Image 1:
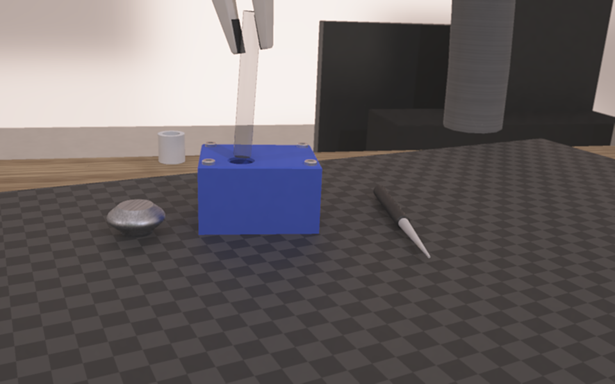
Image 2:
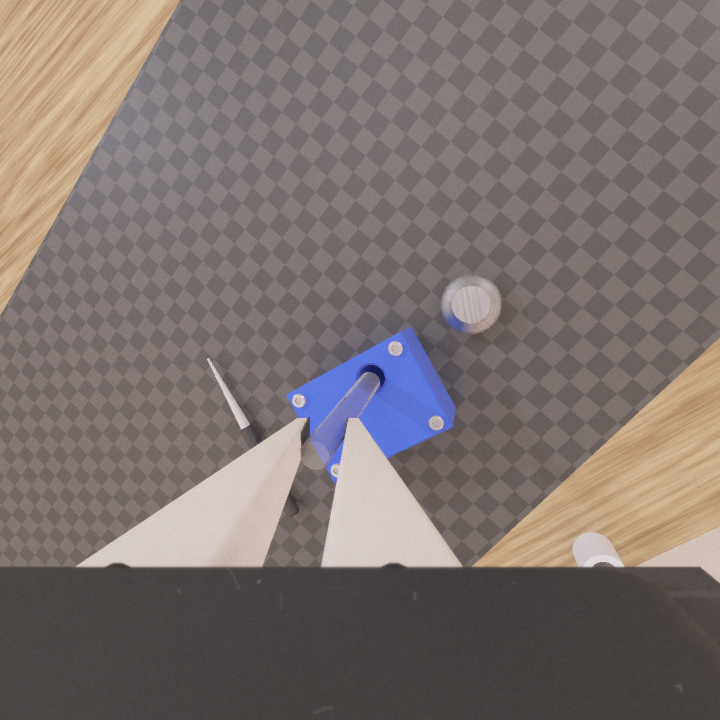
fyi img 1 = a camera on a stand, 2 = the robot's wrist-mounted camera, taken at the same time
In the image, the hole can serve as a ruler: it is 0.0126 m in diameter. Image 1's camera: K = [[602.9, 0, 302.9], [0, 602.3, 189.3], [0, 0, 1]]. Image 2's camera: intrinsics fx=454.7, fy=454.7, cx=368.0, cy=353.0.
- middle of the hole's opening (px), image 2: (371,378)
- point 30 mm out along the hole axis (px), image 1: (241,105)
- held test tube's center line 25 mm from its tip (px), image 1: (245,110)
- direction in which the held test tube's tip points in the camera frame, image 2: [0.23, -0.24, 0.94]
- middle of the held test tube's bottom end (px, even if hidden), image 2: (370,381)
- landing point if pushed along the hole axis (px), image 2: (371,380)
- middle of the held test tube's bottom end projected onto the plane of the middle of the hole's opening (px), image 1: (242,160)

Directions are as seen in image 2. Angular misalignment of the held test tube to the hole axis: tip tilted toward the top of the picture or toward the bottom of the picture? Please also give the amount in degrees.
7° up

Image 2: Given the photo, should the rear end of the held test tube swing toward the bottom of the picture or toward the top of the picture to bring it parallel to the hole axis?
up
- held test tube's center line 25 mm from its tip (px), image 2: (356,399)
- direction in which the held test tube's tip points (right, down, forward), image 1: [-0.09, 0.97, 0.21]
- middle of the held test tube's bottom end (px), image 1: (242,156)
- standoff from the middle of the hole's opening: 1.8 mm
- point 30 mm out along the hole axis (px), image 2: (355,391)

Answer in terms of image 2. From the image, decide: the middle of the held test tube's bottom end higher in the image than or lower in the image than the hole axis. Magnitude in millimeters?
1.0 mm lower

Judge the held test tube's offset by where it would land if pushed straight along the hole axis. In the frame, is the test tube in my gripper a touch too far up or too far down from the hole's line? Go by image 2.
down
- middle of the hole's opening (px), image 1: (241,160)
